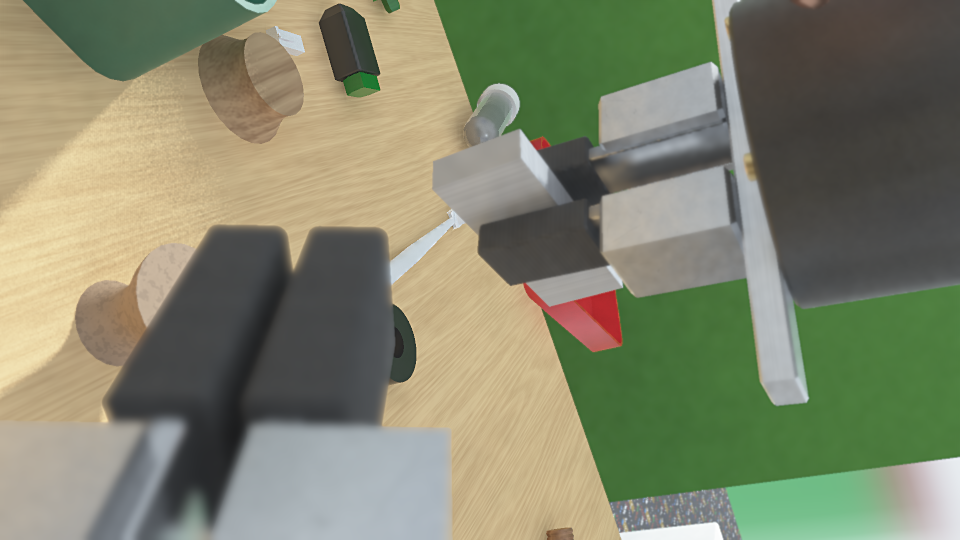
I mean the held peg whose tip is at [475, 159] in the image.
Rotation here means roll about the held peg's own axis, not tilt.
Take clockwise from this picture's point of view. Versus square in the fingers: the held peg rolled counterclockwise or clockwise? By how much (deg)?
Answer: 4° counterclockwise
